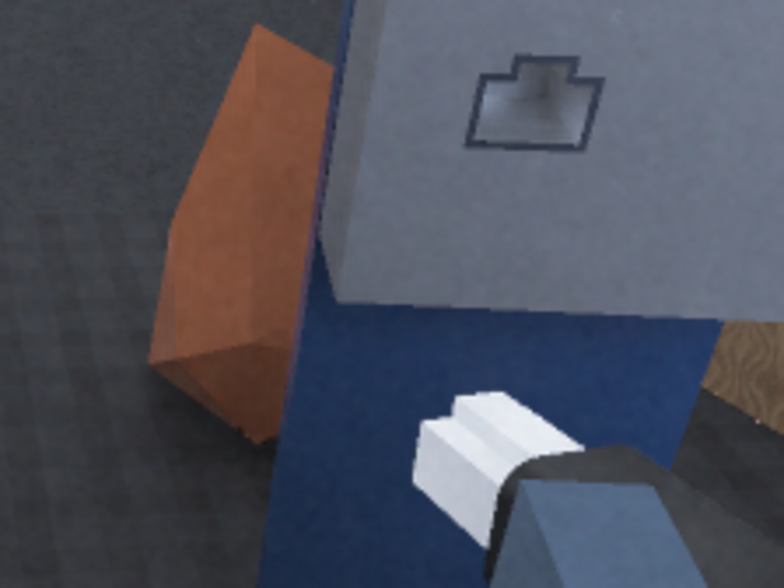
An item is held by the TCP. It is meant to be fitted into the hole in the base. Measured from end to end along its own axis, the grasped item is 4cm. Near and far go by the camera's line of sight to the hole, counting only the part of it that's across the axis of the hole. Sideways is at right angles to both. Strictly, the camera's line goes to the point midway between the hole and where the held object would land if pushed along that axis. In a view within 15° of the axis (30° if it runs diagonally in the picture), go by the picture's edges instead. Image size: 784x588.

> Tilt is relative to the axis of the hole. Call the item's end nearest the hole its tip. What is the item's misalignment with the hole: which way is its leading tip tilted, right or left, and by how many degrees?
Left, 20 degrees

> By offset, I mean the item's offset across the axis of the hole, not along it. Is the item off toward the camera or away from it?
away

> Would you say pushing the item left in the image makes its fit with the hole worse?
Yes

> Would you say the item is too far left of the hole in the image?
Yes

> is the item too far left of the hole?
yes
